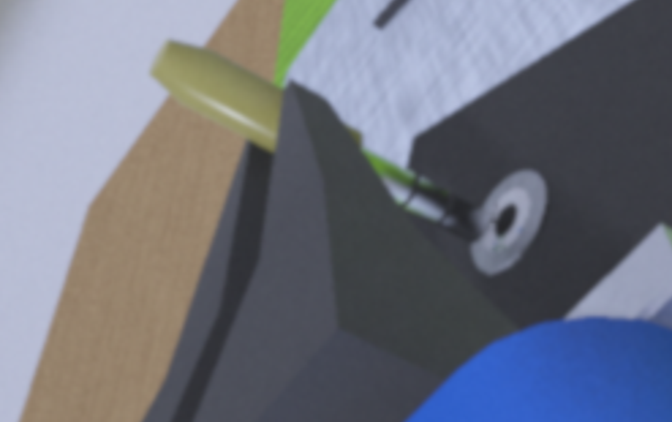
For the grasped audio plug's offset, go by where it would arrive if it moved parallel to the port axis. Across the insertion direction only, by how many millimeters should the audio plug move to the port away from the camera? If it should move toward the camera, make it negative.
-2.0 mm
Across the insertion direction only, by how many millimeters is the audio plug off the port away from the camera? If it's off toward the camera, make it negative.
+2.0 mm
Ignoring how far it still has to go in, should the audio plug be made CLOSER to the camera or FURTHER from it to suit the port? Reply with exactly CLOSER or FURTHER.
CLOSER
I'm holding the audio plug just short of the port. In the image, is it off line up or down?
down
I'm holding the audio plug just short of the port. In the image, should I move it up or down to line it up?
up
